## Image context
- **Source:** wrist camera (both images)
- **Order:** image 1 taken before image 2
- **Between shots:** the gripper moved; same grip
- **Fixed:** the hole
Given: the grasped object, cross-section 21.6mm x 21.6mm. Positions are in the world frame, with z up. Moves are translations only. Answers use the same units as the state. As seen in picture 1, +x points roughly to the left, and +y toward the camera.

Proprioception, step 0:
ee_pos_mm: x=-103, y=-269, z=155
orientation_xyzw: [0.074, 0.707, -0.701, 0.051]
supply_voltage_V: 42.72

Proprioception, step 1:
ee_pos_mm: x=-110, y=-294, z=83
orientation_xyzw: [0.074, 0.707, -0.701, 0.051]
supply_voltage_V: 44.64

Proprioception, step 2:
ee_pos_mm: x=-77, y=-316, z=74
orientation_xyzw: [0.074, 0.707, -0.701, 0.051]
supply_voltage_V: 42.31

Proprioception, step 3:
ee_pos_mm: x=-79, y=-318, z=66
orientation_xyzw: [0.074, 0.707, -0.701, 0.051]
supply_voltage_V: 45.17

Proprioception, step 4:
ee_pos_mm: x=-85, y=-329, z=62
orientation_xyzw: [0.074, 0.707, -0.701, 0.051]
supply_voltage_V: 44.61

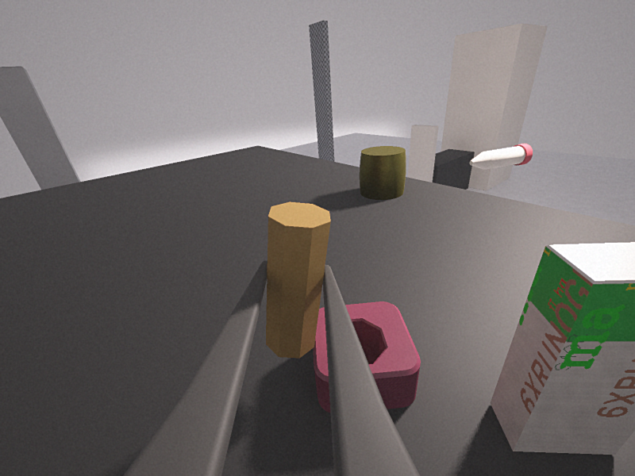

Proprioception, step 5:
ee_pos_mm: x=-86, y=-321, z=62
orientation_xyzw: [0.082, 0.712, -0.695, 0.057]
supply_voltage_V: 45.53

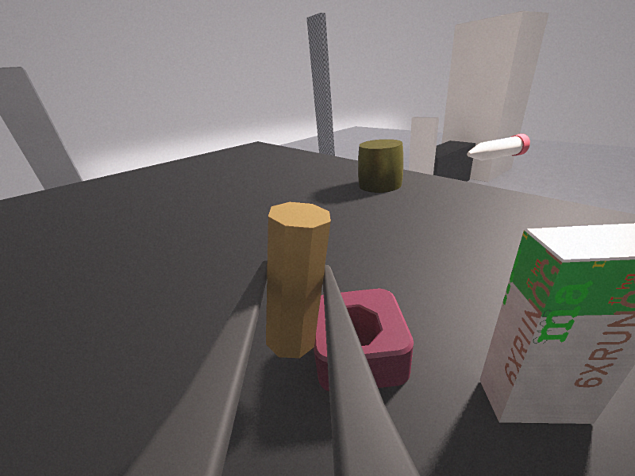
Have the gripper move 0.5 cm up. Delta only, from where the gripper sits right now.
x=0, y=0, z=5
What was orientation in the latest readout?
[0.082, 0.712, -0.695, 0.057]
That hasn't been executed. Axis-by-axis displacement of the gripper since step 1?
x=24, y=-27, z=-21
